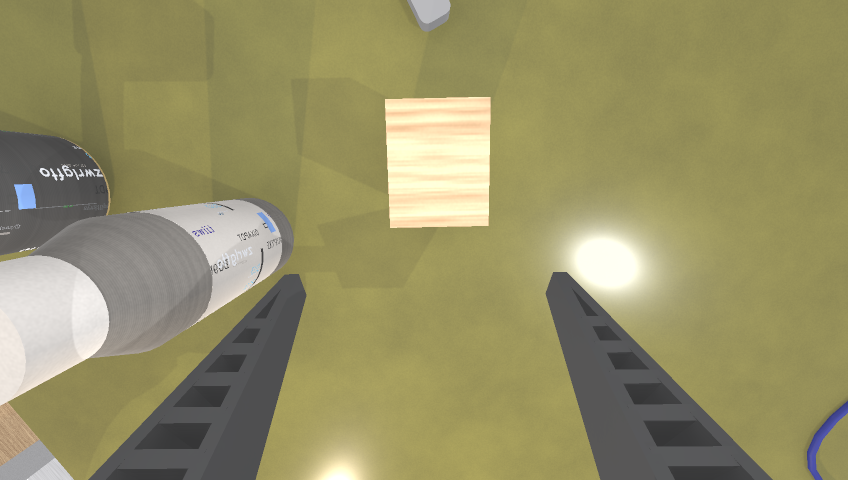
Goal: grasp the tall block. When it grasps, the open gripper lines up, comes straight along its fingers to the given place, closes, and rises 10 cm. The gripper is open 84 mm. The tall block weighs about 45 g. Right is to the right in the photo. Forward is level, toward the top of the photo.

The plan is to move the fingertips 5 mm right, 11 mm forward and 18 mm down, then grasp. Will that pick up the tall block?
No.

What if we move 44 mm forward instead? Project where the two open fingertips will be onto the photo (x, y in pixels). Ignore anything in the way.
(293, 151) and (558, 148)

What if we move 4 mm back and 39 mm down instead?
(334, 265) and (517, 264)

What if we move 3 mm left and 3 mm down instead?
(298, 281) and (537, 280)

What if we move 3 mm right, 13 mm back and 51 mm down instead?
(346, 277) and (514, 275)

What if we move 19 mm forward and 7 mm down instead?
(306, 228) and (545, 226)

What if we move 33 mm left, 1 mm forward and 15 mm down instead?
(230, 270) and (448, 268)

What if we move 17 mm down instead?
(318, 270) and (532, 269)

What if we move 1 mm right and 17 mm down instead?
(320, 269) and (534, 267)
